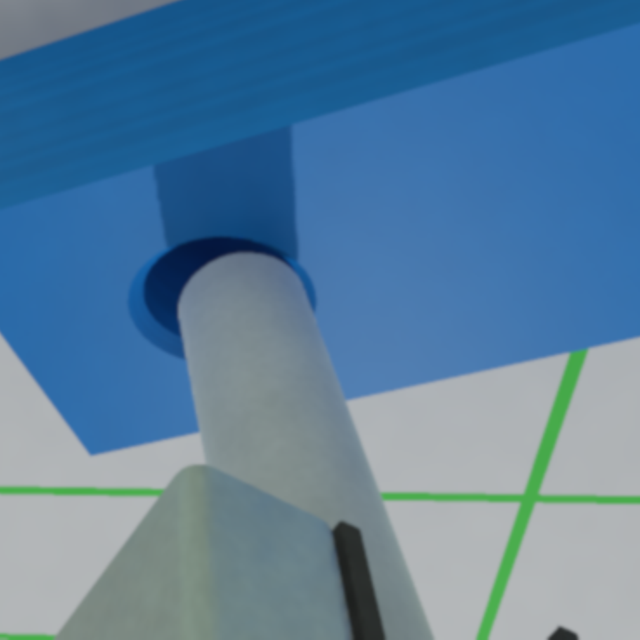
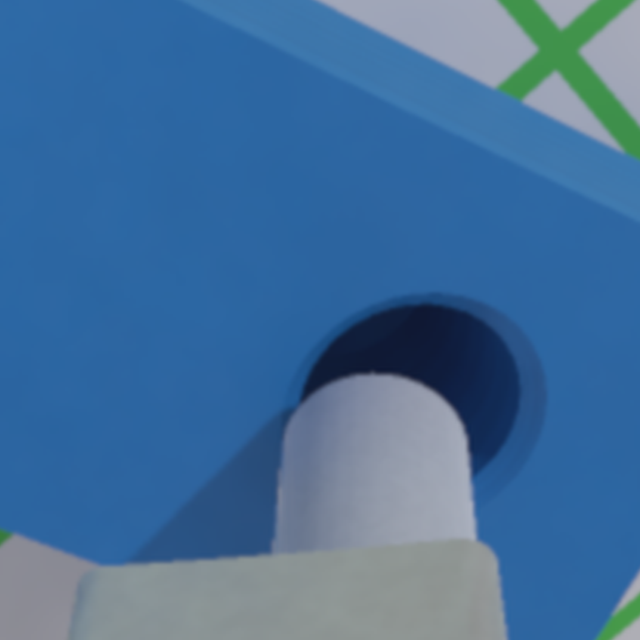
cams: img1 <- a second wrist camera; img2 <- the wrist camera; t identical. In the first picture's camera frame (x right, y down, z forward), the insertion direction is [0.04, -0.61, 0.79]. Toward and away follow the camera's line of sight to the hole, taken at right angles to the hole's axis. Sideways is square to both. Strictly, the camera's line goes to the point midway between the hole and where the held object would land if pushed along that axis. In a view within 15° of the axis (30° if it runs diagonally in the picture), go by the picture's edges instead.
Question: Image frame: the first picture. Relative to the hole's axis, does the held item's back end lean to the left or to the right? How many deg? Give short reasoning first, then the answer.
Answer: Tip at [240, 301]
20 mm back along its center line: [282, 452]
If it were straight, that would be at [247, 486]
The difference has a component of 34.5 px to the right
At about 12.49 px/mm, that's 34.5 / 12.49 = 2.8 mm
Its back end leans asin(2.8 / 20) = 8° that way, so its tip points to the left
So: Right, 8°

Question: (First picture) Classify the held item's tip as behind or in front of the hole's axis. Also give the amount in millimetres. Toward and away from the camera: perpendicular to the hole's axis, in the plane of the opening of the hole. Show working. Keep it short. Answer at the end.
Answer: The first picture: tip at [240, 301], hole at [221, 304]
The second picture: tip at [374, 446], hole at [416, 416]
Let g be the gap along the axis, d the offset away from the first picture's camera, and s the offset to the right in the first picture
s ≈ 1.9 mm
In the first picture it looks -0.3 mm out along the axis: 0.74 g + 0.67 d - 0.01 s = -0.3
In the second picture it looks -3.4 mm across the axis (right is positive): 0.96 d - 0.28 s = -3.4
Solving: g = 2.3 mm, d = -3.0 mm
So: In front, 3.0 mm

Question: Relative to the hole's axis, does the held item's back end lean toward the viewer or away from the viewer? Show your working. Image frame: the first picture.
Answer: Tip at [240, 301]
20 mm back along its center line: [282, 452]
If it were straight, that would be at [247, 486]
The difference has a component of 27.7 px toward the viewer
At about 7.29 px/mm, that's 27.7 / 7.29 = 3.8 mm
Its back end leans asin(3.8 / 20) = 11° that way, so its tip points away from the viewer
So: Toward
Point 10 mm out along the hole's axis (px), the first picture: [223, 385]
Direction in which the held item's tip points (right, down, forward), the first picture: [-0.09, -0.44, 0.89]
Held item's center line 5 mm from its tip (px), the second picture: [375, 485]
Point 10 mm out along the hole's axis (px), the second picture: [456, 488]
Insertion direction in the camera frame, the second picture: [-0.28, -0.22, 0.93]
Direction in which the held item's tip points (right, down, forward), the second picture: [-0.05, -0.25, 0.97]
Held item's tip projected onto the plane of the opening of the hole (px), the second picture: [366, 429]
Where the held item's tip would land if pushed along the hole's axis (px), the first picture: [239, 282]

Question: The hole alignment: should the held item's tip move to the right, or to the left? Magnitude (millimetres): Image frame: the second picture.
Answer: Right, 3.5 mm

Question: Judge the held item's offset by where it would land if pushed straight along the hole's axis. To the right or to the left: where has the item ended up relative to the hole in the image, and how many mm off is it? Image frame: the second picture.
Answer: To the left, 3.5 mm
